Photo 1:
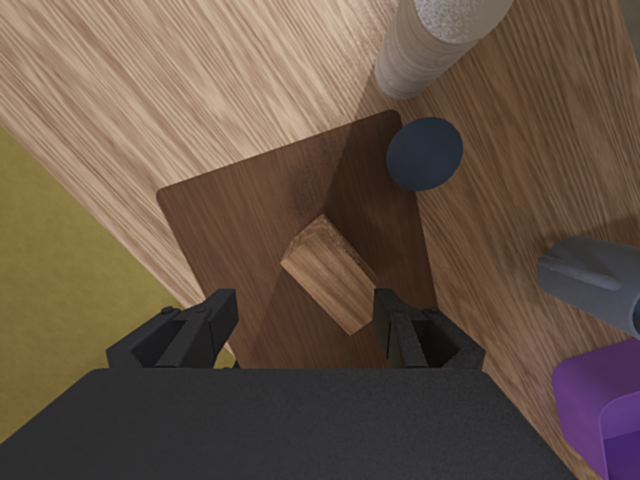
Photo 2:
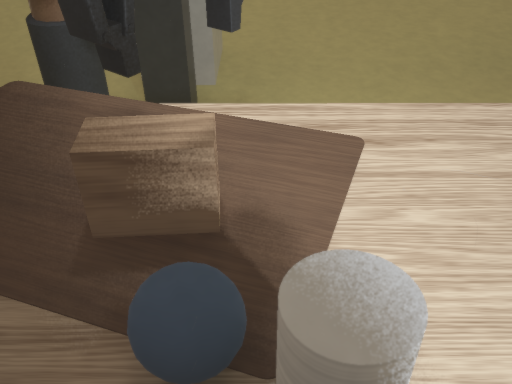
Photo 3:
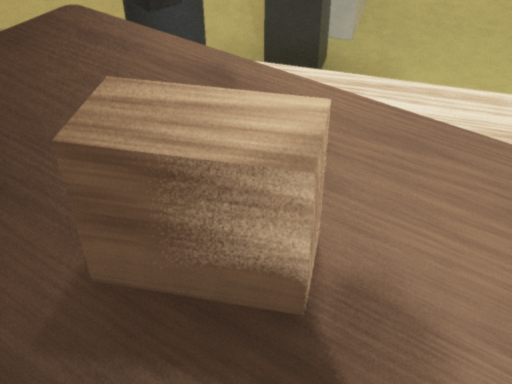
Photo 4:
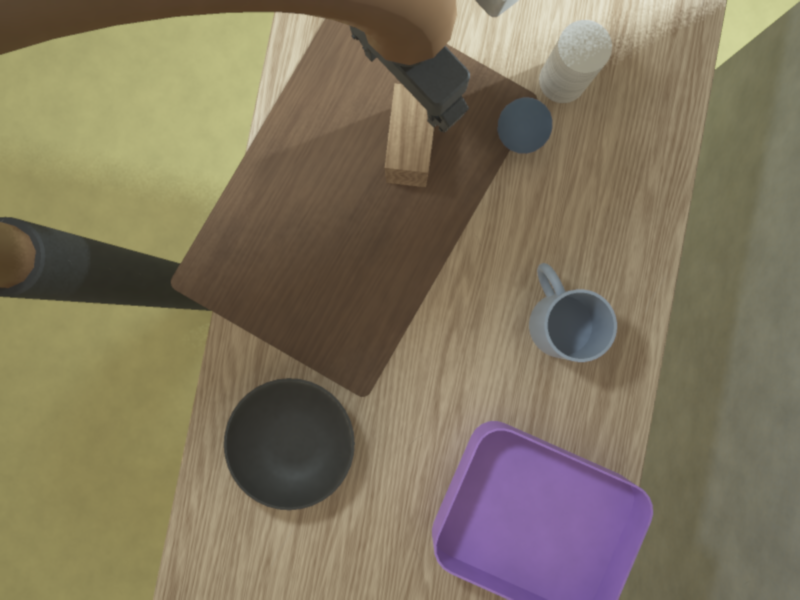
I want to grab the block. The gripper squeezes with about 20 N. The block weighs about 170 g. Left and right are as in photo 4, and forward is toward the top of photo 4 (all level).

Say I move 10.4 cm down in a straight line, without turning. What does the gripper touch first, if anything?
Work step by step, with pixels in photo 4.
Path of the gripper's tip: (407, 84) to (406, 118)
Height above the table: 12.3 cm to 1.9 cm
After 5.3 cm, a finger hits the block at (433, 128).
Answer: The block
